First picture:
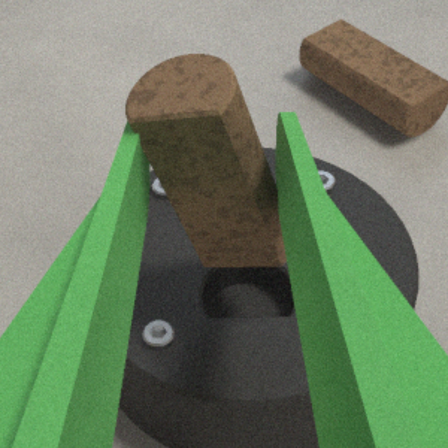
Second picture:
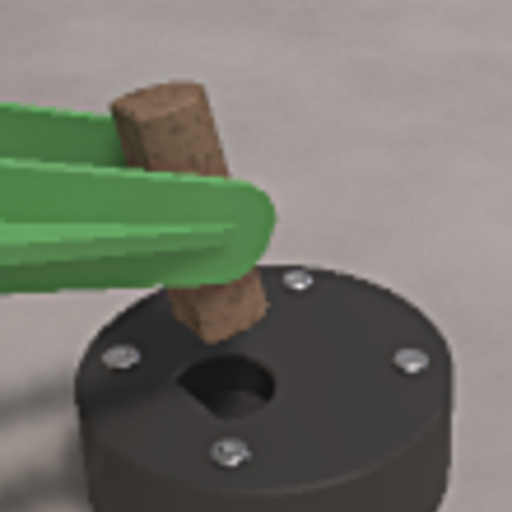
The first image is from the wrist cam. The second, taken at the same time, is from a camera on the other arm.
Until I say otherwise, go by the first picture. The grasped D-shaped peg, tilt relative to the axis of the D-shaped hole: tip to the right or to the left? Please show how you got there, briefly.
Tip at (247, 245)
30 mm back along its center line: (197, 134)
If it were straight, that would be at (245, 116)
The difference has a component of 47.8 px to the left
At about 6.51 px/mm, that's 47.8 / 6.51 = 7.3 mm
Its back end leans asin(7.3 / 30) = 14° that way, so its tip points to the right
So: right
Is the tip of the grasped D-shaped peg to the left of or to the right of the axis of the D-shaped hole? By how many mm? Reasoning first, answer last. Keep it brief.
Tip at (247, 245), D-shaped hole at (248, 293)
Gap along the axis ≈ 13.7 mm
Pushed straight in, it lands at (247, 293)
Its miss has a component of 0.9 px to the left
Scale that way ≈ 5.3 px/mm
Offset = 0.9 / 5.3 = 0.2 mm
So: left, 0.2 mm
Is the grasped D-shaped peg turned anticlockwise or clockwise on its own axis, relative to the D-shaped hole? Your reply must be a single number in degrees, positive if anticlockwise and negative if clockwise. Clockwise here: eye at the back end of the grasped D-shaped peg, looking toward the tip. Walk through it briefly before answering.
Across its tip, its midline runs from (205, 246) to (291, 244)
Matched to the D-shaped hole, that would run from (204, 253) to (291, 237)
So it's rolled about 11° clockwise
So: -11
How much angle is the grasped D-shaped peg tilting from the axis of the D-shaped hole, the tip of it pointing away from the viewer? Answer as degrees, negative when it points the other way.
5
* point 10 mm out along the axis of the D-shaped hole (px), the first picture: (248, 258)
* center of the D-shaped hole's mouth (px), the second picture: (223, 385)
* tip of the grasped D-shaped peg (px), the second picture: (217, 320)
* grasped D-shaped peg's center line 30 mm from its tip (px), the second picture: (167, 154)
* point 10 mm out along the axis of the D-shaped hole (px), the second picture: (219, 338)
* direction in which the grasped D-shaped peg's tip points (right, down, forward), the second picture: [0.21, 0.89, 0.40]
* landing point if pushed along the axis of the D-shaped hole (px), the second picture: (222, 385)
